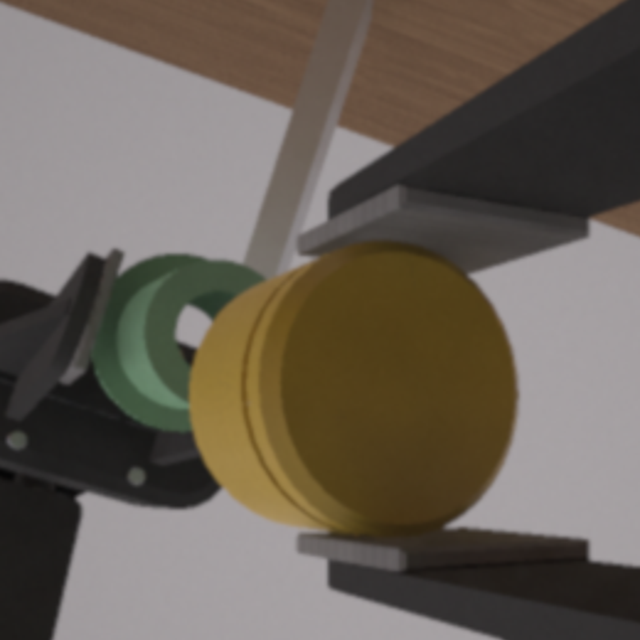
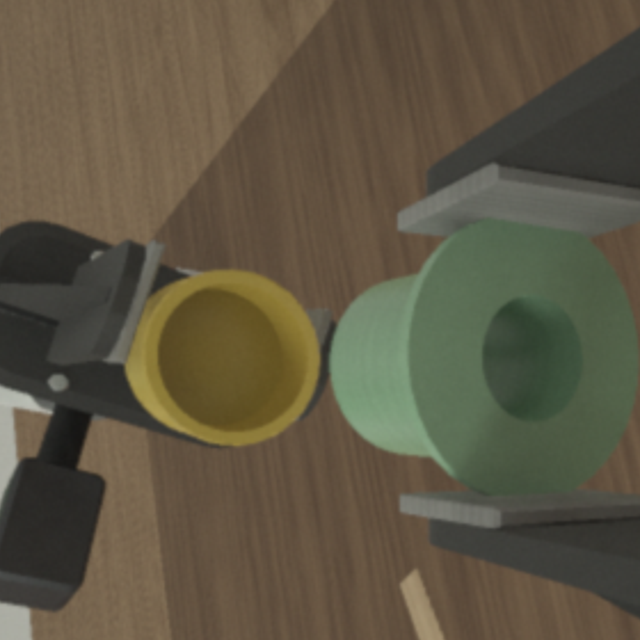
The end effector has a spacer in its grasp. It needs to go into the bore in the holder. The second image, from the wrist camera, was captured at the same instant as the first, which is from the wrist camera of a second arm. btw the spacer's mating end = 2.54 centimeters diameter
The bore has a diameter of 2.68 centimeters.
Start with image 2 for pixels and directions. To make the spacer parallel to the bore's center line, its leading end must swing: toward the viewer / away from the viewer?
Away
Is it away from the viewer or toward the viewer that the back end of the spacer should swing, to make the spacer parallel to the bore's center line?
Toward
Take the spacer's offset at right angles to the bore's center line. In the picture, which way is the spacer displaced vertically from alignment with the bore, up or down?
Down
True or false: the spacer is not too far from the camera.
False
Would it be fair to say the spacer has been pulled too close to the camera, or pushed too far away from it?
pushed
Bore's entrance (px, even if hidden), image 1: x=310, y=402
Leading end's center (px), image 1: x=221, y=335
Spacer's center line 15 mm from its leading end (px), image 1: x=199, y=340
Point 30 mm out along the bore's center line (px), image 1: x=229, y=413
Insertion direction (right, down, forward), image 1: [0.51, 0.00, -0.86]
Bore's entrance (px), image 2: x=235, y=358
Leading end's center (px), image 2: x=411, y=367
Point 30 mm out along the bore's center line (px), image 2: x=284, y=359
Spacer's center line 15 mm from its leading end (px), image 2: x=467, y=363
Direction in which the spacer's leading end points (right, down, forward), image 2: [-0.58, -0.05, 0.81]
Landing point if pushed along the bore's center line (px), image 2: x=313, y=363
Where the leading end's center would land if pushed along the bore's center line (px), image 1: x=338, y=294
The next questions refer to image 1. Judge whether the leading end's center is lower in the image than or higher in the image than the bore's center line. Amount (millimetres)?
Higher, 12.3 mm
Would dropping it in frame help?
Yes
